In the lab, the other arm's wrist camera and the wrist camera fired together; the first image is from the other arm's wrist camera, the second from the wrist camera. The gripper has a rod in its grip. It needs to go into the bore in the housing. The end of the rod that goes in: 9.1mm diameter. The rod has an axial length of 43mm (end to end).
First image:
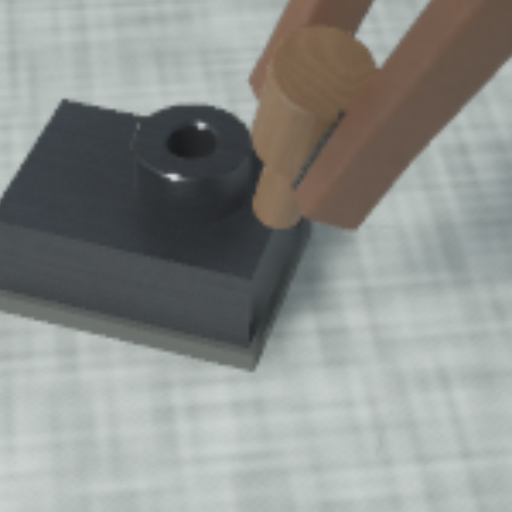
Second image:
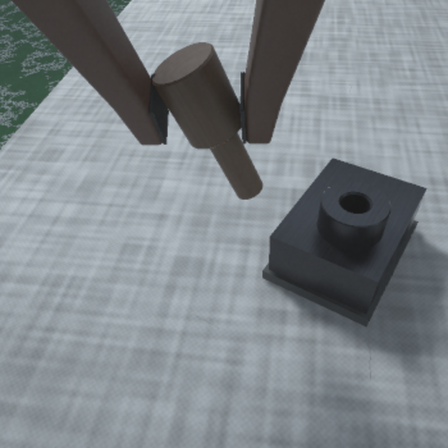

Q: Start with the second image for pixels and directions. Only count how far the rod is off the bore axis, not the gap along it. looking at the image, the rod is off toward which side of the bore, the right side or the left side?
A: the left side
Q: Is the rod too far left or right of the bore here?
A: left
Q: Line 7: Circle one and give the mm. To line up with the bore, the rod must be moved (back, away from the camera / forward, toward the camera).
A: Back, away from the camera, 13 mm
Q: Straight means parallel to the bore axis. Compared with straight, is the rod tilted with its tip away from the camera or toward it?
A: It's tilted with its tip away from the camera.
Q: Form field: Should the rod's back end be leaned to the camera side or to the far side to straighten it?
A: The back end should be leaned 6° to the far side.
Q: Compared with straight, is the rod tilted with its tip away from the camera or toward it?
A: It's tilted with its tip away from the camera.
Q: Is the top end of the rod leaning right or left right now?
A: Left
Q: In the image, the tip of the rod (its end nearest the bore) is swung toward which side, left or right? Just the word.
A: right
